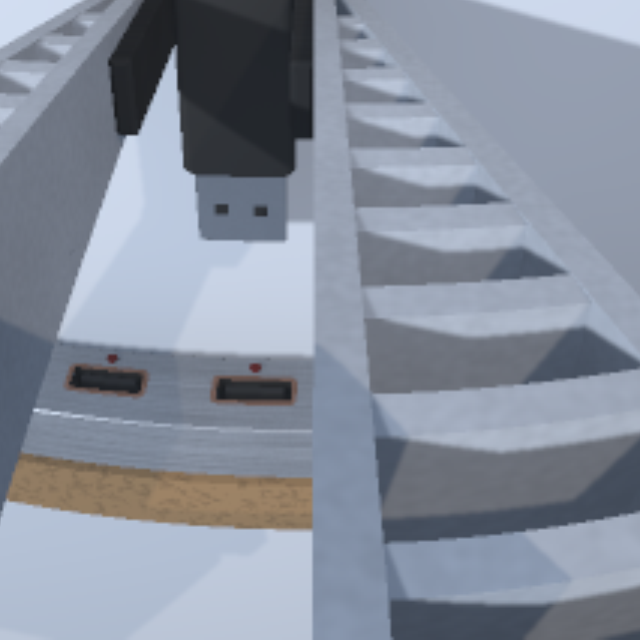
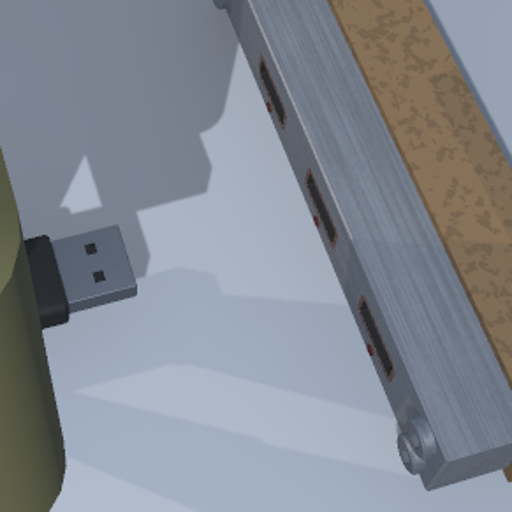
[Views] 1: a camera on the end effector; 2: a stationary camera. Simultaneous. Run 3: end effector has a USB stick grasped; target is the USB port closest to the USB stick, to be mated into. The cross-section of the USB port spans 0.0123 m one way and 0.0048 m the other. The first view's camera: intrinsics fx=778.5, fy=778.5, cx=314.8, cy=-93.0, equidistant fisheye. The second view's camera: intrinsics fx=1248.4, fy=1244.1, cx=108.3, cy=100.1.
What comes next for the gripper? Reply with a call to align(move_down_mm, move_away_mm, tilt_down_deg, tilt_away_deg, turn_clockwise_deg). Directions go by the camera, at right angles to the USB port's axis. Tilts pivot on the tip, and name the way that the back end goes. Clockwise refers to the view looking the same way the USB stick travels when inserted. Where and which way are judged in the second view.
align(0.0, 0.0, 1, 0, 0)
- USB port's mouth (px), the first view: [253, 390]
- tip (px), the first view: [243, 232]
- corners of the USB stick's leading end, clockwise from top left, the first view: [203, 221], [287, 223], [286, 243], [199, 240]
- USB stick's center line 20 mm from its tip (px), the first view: [238, 111]
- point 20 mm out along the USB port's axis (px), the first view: [248, 307]
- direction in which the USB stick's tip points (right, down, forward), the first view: [-0.01, 0.97, 0.25]
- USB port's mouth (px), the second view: [321, 207]
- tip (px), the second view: [127, 259]
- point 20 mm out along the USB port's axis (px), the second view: [211, 237]
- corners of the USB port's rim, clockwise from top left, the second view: [310, 171], [335, 232], [332, 244], [307, 184]
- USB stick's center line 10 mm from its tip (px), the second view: [70, 274]
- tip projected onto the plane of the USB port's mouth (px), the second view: [321, 207]
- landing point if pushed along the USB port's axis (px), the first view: [253, 390]

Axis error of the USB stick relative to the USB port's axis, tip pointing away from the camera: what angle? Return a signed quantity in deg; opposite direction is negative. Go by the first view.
1
